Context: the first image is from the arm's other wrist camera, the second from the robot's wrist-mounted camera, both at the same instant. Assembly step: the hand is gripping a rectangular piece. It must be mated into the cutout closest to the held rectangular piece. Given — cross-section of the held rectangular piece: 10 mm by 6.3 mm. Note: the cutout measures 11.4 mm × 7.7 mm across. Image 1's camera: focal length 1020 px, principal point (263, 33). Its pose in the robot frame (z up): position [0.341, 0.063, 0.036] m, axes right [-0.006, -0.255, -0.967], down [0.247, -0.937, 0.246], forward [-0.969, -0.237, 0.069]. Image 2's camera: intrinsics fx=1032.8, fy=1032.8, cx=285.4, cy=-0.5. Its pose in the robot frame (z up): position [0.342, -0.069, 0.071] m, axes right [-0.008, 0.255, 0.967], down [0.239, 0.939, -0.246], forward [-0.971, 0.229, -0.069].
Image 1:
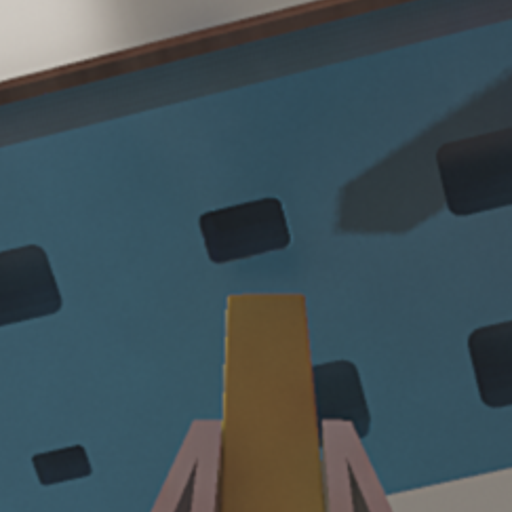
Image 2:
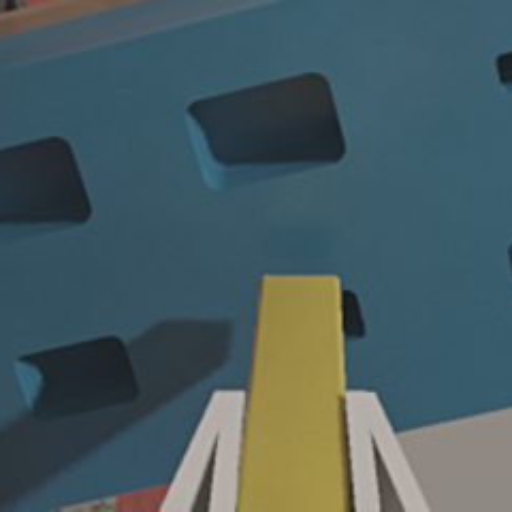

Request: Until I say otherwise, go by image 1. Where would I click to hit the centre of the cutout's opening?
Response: (245, 230)
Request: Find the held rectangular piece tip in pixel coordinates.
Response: (266, 314)
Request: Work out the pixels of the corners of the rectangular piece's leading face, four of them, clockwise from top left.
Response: (227, 293), (305, 292), (304, 335), (228, 336)
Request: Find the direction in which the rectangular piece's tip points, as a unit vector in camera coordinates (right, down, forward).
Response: [-0.01, -0.30, 0.95]
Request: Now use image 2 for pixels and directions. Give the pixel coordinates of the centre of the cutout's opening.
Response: (320, 322)
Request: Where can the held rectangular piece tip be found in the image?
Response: (300, 298)
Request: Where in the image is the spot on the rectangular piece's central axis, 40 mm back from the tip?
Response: (293, 507)
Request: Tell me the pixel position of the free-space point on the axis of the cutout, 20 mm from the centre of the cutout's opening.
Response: (324, 414)
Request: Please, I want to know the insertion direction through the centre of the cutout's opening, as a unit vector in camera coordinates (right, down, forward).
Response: [0.01, -0.24, 0.97]
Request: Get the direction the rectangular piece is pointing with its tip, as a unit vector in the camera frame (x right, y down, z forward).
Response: [0.03, -0.19, 0.98]
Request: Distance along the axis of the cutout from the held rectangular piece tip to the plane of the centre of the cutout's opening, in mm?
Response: 7.7 mm
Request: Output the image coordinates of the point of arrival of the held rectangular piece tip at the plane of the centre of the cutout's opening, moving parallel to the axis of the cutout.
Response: (299, 268)
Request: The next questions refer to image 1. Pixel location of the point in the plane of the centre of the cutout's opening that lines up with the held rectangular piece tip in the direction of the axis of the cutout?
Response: (266, 285)
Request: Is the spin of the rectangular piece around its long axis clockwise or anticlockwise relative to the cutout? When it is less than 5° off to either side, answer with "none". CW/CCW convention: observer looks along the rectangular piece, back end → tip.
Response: clockwise
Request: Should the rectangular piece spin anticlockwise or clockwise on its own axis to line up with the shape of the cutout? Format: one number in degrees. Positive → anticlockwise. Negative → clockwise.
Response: 15
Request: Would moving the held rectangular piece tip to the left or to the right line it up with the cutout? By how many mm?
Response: left, 3.1 mm
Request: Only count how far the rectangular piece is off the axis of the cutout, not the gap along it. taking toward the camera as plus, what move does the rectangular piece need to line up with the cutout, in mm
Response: +8.0 mm
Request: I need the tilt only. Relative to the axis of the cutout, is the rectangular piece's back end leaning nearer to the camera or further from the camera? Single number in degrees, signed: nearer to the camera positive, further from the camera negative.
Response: -3
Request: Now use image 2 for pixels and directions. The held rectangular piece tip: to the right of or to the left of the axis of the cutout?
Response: left
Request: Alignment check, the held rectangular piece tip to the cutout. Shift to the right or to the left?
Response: right
